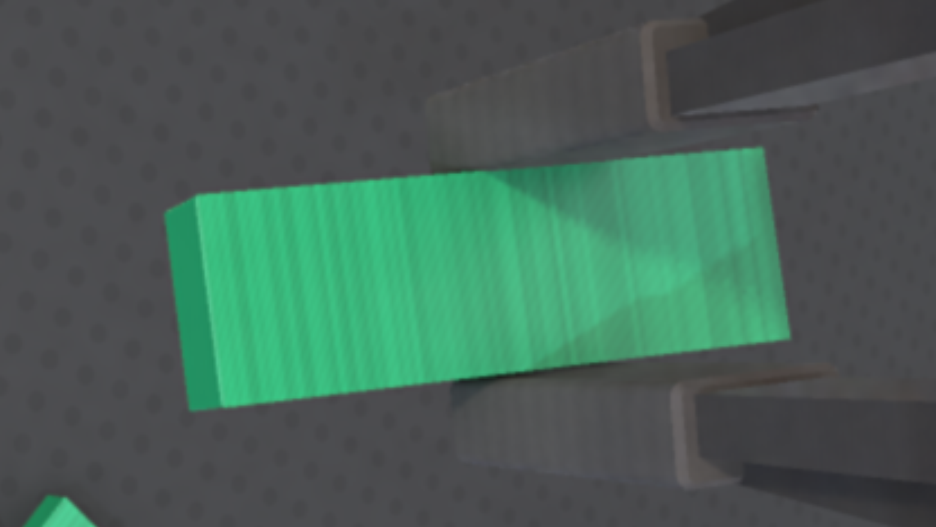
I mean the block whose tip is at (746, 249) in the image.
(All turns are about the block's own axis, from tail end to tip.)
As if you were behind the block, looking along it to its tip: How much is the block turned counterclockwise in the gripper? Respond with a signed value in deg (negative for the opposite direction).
4.5
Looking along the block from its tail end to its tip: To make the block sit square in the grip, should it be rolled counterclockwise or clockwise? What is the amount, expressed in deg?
Clockwise, 4.5°
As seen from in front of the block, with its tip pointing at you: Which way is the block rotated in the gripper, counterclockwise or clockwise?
Clockwise
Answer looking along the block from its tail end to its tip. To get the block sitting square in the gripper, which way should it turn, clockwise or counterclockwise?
Clockwise
